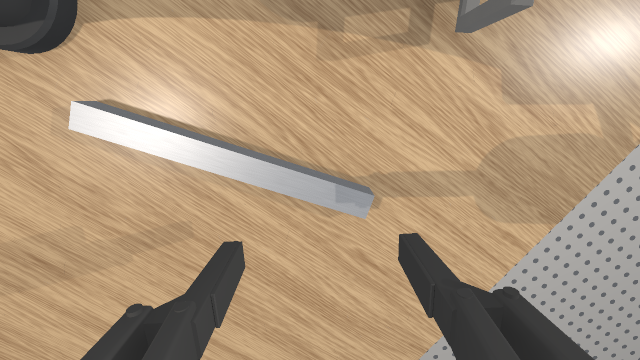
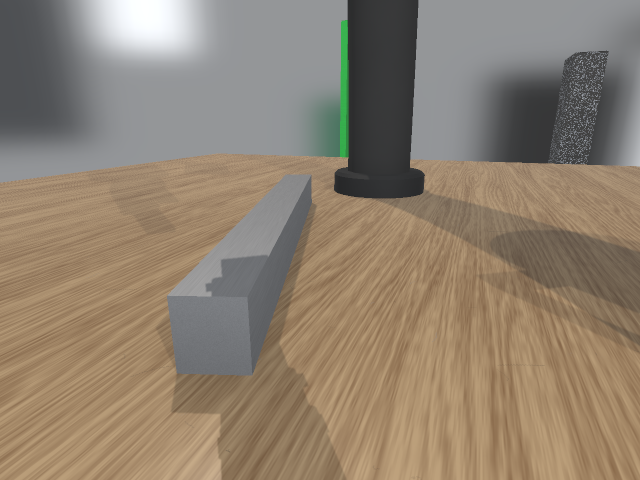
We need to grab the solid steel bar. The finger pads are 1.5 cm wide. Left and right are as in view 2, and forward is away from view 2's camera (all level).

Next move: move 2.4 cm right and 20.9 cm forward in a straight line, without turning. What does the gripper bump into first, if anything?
Nothing
